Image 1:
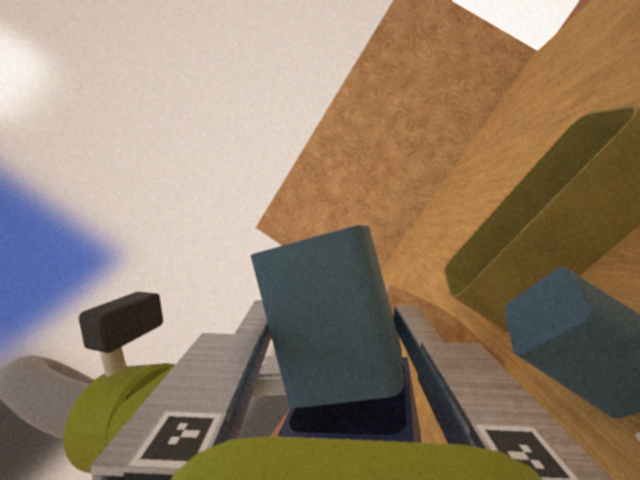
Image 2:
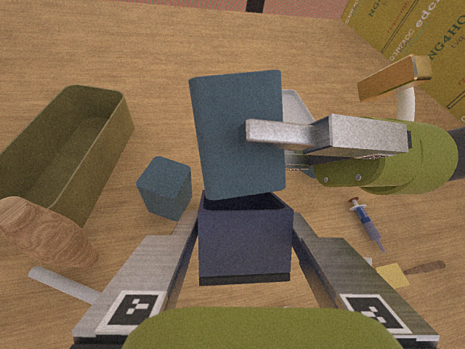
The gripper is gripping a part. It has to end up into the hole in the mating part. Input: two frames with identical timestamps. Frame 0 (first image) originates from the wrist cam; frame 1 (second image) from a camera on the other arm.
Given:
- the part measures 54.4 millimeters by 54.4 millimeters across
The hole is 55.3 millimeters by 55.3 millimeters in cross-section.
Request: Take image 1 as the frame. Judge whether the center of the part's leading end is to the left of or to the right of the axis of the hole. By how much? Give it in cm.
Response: right, 0.14 cm
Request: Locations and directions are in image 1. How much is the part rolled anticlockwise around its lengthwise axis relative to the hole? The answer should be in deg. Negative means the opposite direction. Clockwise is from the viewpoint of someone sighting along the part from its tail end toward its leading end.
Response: 2
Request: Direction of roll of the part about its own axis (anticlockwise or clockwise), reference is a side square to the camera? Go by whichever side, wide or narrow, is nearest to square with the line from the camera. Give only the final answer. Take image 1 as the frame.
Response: clockwise
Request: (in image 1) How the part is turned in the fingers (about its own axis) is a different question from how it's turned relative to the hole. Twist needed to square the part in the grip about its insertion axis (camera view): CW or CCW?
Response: CCW
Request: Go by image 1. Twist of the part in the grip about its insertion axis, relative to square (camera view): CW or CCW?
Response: CW
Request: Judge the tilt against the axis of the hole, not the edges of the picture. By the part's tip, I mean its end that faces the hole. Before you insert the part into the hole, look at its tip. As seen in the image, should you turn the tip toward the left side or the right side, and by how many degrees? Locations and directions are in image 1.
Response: The left side, 3 degrees
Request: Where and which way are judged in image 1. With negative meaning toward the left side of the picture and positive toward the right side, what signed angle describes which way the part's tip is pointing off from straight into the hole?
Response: +3°
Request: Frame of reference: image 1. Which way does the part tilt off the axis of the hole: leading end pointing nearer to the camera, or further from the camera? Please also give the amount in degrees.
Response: nearer, 8 degrees
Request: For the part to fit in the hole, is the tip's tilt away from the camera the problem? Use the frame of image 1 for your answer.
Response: No
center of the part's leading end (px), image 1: (350, 372)
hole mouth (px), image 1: (351, 391)
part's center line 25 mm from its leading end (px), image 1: (337, 325)
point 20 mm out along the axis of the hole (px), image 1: (344, 356)
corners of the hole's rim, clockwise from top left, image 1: (315, 362), (403, 359), (407, 436), (283, 431)
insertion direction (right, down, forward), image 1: [0.20, 0.97, 0.12]
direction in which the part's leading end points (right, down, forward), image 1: [0.25, 0.97, -0.03]
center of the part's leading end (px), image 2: (241, 183)
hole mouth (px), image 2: (240, 198)
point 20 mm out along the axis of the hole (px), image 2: (240, 172)
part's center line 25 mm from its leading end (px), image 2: (238, 151)
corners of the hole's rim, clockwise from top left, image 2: (205, 190), (266, 189), (288, 209), (201, 210)
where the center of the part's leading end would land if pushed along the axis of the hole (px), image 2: (241, 197)
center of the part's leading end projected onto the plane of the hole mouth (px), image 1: (354, 392)
